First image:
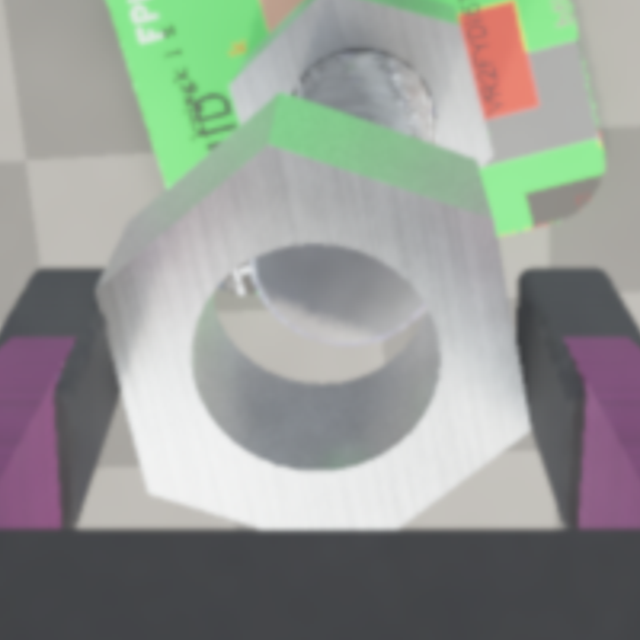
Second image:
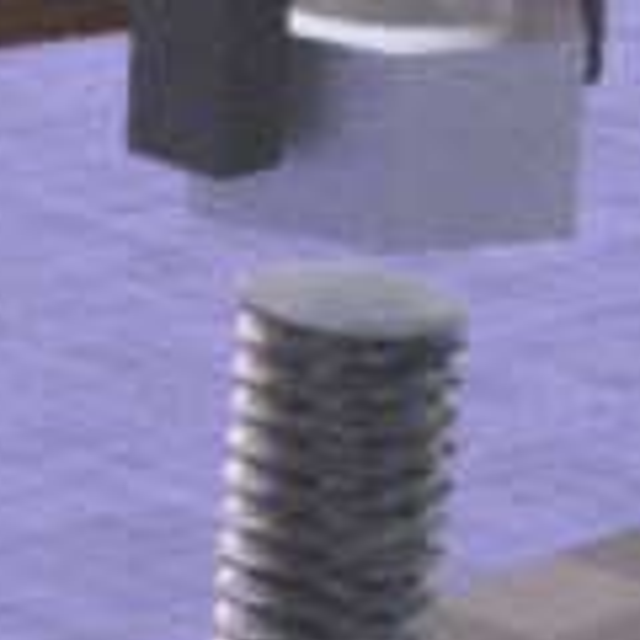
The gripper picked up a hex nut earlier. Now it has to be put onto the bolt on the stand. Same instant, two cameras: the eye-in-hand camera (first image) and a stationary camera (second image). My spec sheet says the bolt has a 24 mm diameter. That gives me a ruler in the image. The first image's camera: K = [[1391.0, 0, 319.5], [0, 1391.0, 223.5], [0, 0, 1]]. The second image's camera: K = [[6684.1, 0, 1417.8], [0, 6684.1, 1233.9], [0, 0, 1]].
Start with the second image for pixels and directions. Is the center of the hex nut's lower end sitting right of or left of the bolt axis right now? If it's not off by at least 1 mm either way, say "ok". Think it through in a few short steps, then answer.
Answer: Leading end at [378, 197], bolt at [355, 290]
Gap along the axis ≈ 9.3 mm
Pushed straight on, it lands at [370, 286]
Its miss has a component of 15.3 px right
Scale that way ≈ 9.95 px/mm
Offset = 15.3 / 9.95 = 1.5 mm
Answer: right

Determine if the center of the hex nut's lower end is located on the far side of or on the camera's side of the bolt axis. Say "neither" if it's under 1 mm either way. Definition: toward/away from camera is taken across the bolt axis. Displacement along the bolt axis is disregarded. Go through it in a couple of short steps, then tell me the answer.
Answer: The second image: leading end at [378, 197], bolt at [355, 290]
The first image: leading end at [320, 283], bolt at [345, 256]
Let g be the gap along the axis, d the offset away from the second image's camera, and s the offset to the right in the second image
s ≈ 1.5 mm
In the second image it looks 9.5 mm out along the axis: 0.97 g + 0.26 d = 9.5
In the first image it looks -2.5 mm across the axis (right is positive): -0.72 d - 0.7 s = -2.5
Solving: g = 9.3 mm, d = 2.0 mm
Answer: far side

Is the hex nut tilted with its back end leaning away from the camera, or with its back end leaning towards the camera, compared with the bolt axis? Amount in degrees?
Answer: towards, 1°

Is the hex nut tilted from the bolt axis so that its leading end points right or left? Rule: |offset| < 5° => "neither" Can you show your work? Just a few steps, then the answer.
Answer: Leading end at [378, 197]
10 mm back along its center line: [383, 101]
If it were straight, that would be at [387, 101]
The difference has a component of 3.8 px left
At about 10.05 px/mm, that's 3.8 / 10.05 = 0.4 mm
Its back end leans asin(0.4 / 10) = 2° that way, so its leading end points right
Answer: neither
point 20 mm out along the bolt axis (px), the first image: [338, 320]
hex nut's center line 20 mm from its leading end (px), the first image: [315, 359]
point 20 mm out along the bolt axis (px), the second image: [372, 97]
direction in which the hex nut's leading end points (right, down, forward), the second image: [-0.11, 0.91, 0.39]
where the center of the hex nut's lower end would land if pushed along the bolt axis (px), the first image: [324, 256]

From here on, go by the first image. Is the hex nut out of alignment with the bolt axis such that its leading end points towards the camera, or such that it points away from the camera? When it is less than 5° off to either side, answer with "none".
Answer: none

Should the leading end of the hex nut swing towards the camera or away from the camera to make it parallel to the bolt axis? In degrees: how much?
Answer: away, 1°
